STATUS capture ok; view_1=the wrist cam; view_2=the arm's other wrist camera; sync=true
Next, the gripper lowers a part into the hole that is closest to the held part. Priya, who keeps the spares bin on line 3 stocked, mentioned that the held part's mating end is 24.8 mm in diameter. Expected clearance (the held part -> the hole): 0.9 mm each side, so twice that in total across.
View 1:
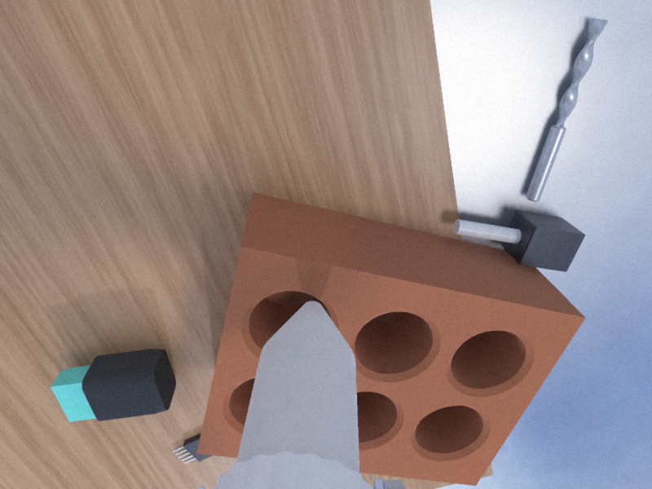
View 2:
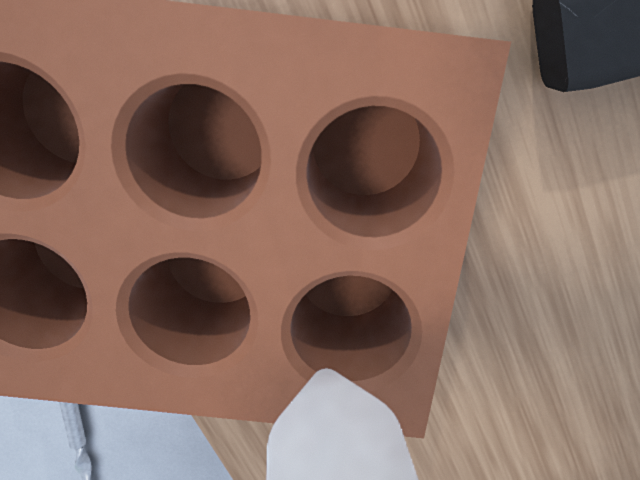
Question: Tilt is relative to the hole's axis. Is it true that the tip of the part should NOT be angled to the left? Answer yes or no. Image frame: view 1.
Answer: no

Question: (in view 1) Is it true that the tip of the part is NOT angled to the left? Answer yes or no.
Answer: yes

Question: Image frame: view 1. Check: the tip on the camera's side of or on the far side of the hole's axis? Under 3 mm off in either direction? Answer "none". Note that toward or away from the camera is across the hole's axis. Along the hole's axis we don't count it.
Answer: Camera's side

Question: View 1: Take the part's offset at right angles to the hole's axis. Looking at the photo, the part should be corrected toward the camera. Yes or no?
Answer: No

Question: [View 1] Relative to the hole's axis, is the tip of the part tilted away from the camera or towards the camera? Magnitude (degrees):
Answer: 2.9 degrees towards

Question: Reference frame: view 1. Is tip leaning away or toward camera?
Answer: toward
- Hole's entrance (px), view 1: (290, 329)
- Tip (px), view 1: (312, 309)
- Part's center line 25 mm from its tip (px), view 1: (306, 371)
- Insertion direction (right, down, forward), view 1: [-0.07, -0.46, 0.89]
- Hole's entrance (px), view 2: (351, 335)
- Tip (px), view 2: (325, 381)
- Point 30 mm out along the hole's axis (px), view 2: (356, 430)
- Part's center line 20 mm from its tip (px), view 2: (334, 440)
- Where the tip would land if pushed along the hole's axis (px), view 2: (326, 374)
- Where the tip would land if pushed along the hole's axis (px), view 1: (312, 304)

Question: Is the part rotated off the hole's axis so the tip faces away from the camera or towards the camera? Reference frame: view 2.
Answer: Away

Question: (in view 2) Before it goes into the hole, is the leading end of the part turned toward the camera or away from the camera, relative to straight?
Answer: away

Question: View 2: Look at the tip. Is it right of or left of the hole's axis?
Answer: Left

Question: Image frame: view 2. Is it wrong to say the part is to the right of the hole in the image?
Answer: Yes

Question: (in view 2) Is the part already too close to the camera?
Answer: No

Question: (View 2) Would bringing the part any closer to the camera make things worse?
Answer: No

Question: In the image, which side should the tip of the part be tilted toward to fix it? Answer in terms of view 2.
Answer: Right

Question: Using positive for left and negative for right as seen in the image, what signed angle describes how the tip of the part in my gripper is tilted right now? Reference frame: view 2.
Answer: 5.5°
